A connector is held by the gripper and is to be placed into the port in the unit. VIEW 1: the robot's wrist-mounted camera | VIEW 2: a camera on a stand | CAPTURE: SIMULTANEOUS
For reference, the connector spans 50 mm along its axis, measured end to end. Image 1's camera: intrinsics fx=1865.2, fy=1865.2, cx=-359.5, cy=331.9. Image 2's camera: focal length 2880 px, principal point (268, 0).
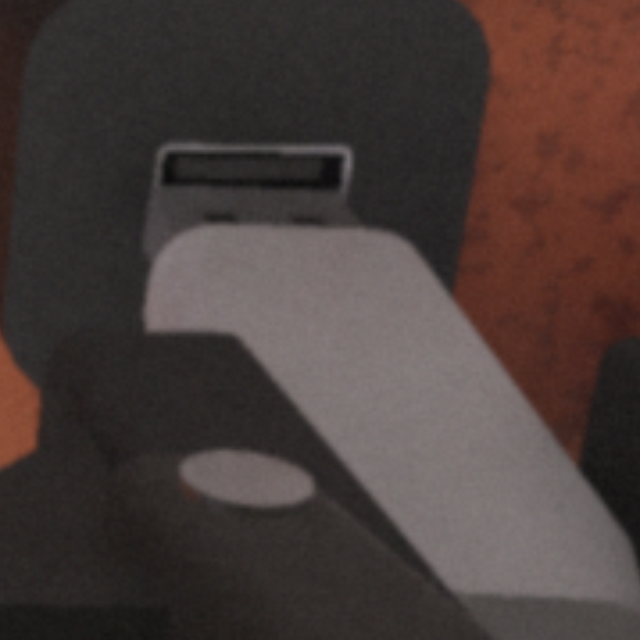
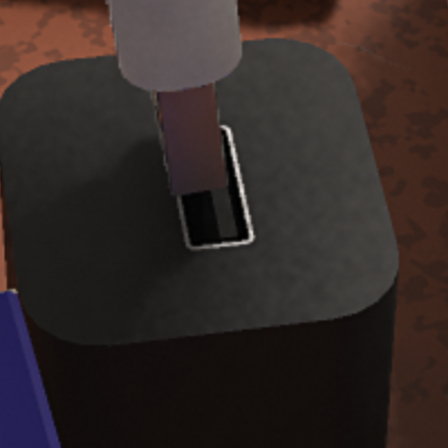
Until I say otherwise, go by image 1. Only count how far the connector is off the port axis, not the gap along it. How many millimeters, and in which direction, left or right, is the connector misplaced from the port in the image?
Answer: 2 mm, left
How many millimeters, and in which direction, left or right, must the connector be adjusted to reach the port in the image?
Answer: 2 mm, right
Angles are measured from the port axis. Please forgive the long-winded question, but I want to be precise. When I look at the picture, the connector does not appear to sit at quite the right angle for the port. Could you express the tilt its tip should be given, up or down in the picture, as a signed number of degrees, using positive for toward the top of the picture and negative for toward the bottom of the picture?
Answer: -5°
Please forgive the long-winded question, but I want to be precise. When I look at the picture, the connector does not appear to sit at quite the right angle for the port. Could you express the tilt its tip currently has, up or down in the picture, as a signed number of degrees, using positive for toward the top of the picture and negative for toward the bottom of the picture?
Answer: +5°
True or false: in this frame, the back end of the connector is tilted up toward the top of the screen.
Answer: False
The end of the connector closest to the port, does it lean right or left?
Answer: It leans right.
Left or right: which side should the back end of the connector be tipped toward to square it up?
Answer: Right
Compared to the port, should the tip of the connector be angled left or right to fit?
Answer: Left.
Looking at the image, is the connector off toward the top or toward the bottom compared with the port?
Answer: It's off toward the bottom of the image.
